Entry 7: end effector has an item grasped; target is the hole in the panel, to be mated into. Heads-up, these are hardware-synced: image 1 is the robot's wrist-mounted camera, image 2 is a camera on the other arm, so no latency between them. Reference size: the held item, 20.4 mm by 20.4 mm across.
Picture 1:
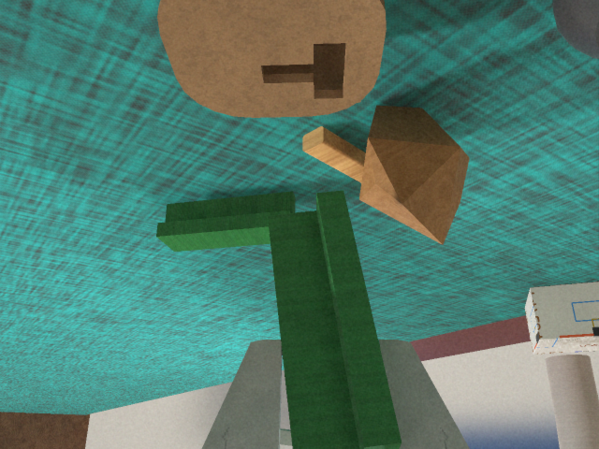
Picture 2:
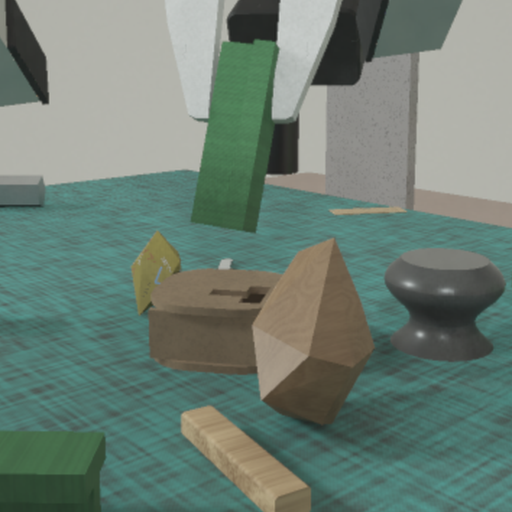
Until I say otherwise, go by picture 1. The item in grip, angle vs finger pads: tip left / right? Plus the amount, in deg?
left, 7°
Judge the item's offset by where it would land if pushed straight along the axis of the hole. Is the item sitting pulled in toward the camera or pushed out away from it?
Pushed out away from the camera, 23.2 mm.
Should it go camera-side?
Yes.
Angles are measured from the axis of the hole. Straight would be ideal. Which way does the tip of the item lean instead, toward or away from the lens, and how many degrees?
Away from the lens, 14°
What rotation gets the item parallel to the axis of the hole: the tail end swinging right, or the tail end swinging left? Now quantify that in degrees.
left, 7°
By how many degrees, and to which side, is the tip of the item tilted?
7° to the left
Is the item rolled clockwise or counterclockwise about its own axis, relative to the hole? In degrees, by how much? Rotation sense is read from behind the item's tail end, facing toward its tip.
clockwise, 2°
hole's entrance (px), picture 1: [303, 73]
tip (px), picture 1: [305, 218]
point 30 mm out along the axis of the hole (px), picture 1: [304, 175]
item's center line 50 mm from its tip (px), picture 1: [334, 396]
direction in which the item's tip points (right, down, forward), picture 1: [-0.12, -0.78, 0.61]
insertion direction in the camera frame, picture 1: [0.00, -0.92, 0.40]
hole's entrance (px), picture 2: [238, 293]
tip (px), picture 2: [220, 227]
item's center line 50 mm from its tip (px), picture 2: [245, 85]
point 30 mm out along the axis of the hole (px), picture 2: [237, 216]
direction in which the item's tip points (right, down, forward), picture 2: [-0.17, 0.98, -0.04]
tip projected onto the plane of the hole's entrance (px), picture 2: [221, 312]
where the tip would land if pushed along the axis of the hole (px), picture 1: [304, 125]
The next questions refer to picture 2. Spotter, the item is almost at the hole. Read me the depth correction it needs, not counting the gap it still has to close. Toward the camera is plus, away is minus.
-22.4 mm
